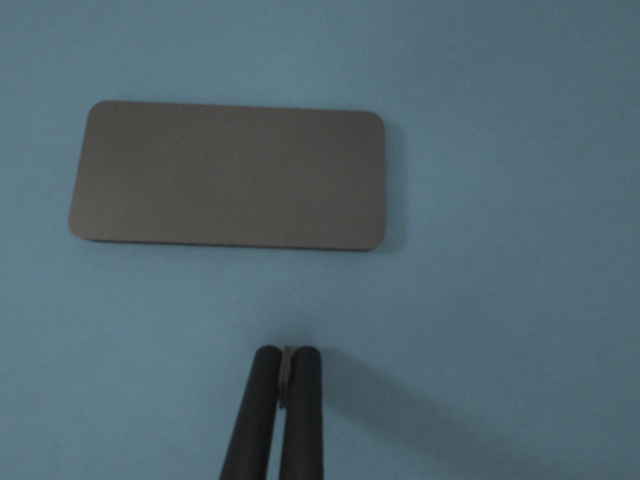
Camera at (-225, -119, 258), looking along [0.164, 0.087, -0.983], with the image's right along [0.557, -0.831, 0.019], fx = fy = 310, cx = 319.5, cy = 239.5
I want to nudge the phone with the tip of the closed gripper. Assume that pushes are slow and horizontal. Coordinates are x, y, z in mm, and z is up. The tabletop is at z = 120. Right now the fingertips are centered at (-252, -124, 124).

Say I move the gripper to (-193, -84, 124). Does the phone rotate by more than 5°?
Yes.
